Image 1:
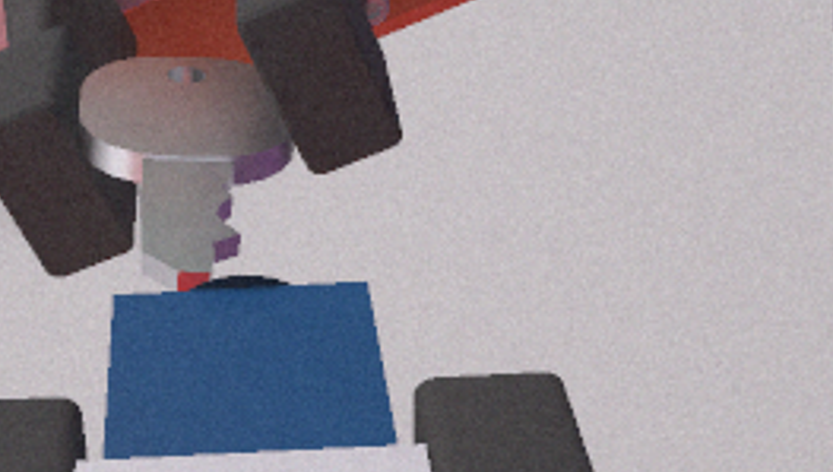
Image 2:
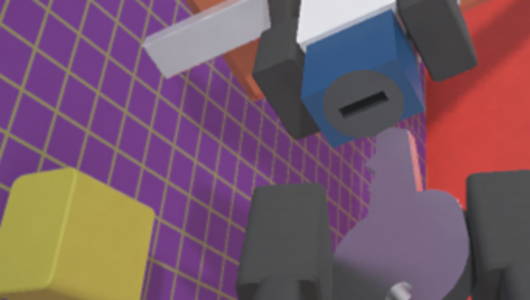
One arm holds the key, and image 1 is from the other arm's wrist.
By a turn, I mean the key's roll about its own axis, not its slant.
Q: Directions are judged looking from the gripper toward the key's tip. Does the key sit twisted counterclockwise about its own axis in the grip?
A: yes
